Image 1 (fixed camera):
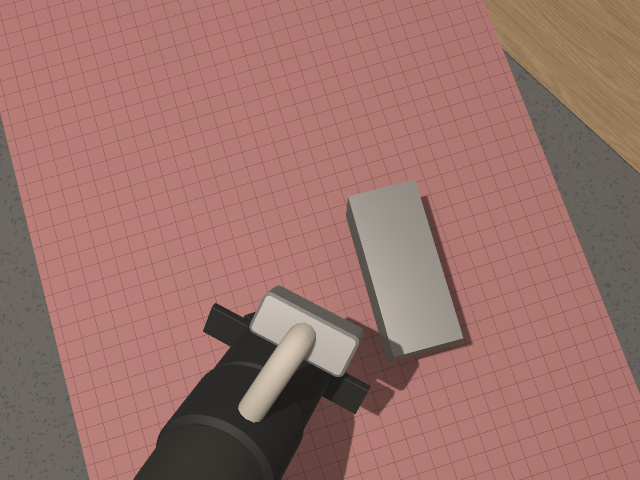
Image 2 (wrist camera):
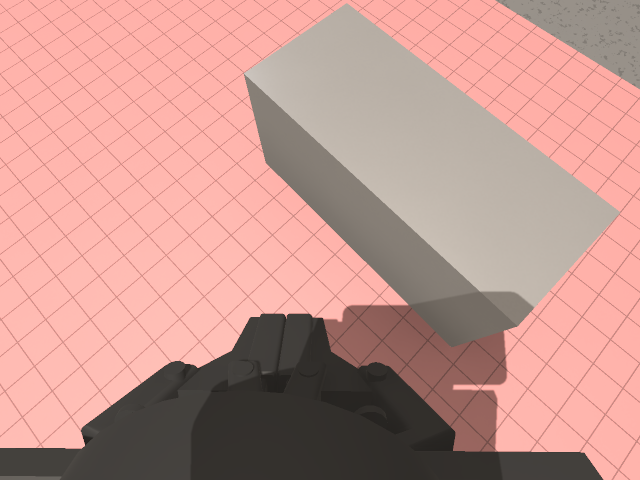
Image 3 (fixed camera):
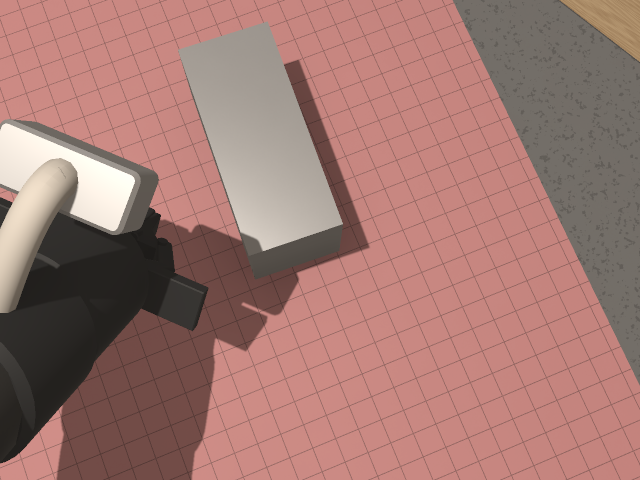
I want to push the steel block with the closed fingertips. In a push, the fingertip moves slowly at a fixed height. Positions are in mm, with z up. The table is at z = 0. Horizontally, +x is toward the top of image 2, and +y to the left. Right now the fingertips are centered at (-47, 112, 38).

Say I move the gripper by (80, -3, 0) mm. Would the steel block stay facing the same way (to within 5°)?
No

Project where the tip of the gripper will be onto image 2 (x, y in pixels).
(301, 107)

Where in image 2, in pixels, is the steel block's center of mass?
(401, 181)
